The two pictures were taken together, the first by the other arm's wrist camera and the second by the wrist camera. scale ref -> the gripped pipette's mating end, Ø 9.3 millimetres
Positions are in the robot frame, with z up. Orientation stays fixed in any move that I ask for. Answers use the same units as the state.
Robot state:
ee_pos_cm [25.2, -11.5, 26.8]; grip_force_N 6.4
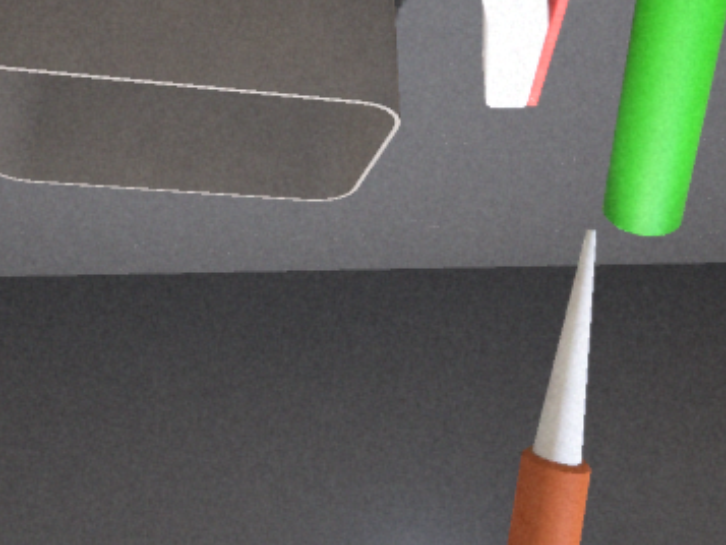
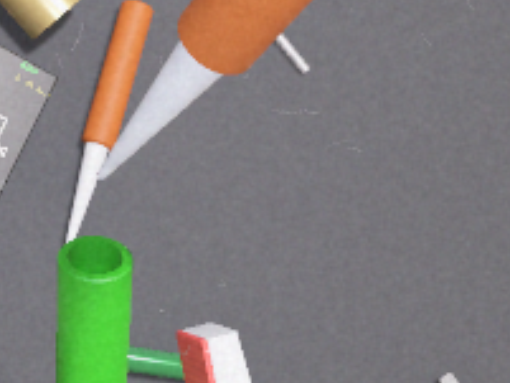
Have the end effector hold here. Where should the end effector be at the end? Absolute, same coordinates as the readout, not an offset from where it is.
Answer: [25.2, -11.5, 26.8]
